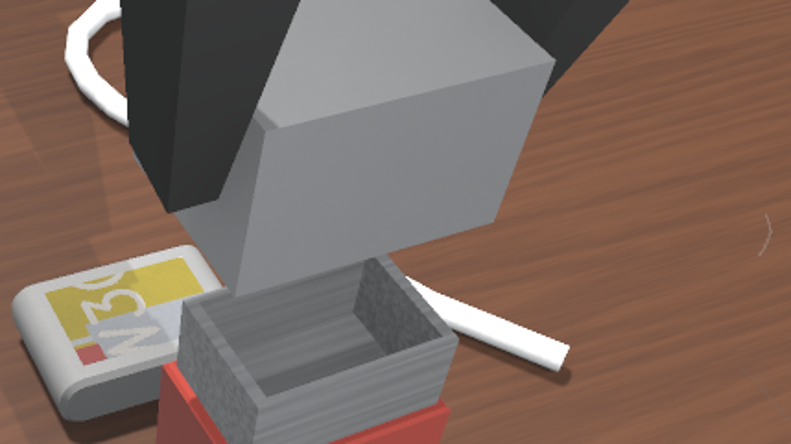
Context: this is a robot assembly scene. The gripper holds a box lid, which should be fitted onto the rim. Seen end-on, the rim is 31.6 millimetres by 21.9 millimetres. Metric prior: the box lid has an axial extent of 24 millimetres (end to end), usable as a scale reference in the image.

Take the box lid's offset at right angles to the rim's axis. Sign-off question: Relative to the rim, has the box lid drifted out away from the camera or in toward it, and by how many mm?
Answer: Out away from the camera, 3.2 mm
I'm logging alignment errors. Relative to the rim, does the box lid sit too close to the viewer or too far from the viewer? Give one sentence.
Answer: It sits too far from the viewer.
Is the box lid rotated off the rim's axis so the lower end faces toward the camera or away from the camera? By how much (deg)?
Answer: toward, 1°
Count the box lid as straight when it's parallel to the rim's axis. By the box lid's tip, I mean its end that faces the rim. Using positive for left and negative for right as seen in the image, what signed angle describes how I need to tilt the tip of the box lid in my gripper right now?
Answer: -2°
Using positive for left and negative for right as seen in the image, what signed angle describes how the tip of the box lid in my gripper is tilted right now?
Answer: 2°
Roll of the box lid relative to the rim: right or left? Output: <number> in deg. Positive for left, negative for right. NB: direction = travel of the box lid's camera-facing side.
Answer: 0
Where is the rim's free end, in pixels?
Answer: (320, 319)
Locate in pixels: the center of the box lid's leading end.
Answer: (311, 191)
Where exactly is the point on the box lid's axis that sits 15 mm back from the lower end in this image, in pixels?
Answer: (334, 90)
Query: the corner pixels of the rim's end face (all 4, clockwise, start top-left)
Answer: (182, 300), (374, 239), (459, 338), (258, 408)
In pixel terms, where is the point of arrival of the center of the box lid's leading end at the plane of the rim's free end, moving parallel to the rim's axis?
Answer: (291, 297)
